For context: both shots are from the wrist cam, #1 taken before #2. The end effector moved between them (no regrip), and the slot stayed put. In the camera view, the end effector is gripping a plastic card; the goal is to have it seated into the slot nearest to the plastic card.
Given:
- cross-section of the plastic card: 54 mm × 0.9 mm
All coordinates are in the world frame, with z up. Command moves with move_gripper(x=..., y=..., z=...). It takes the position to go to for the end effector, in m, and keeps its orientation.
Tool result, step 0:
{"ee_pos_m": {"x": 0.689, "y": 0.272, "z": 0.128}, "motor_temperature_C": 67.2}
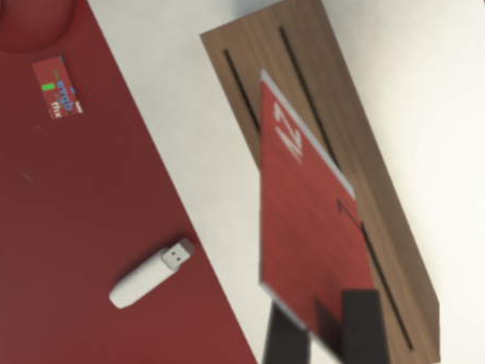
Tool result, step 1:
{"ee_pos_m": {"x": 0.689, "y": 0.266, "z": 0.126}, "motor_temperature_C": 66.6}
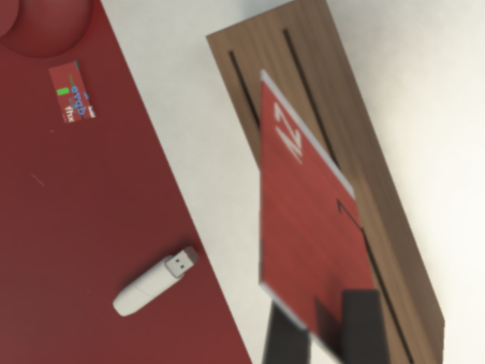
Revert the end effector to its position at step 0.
move_gripper(x=0.689, y=0.272, z=0.128)
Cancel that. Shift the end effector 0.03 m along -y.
move_gripper(x=0.689, y=0.236, z=0.126)
